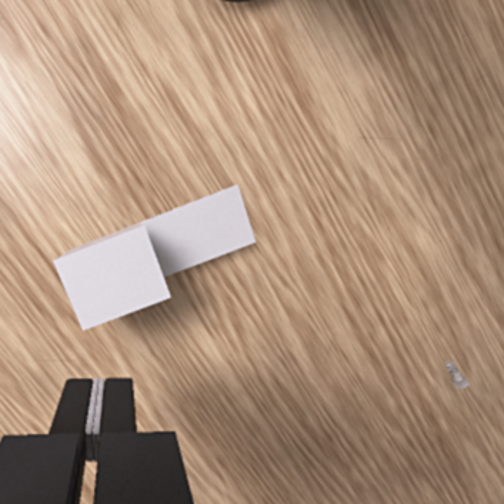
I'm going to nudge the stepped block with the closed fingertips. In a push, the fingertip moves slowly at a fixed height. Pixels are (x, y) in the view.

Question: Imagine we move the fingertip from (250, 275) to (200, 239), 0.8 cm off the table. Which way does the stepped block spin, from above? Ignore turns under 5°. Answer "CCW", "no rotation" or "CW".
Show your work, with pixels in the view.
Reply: In the view, it goes mostly left.
The center of mass is at (130, 262). Projected to the push's height, it's at (129, 258).
The push's line passes above the center of mass.
Pushing left, above the center of mass, turns it counterclockwise.
Answer: CCW
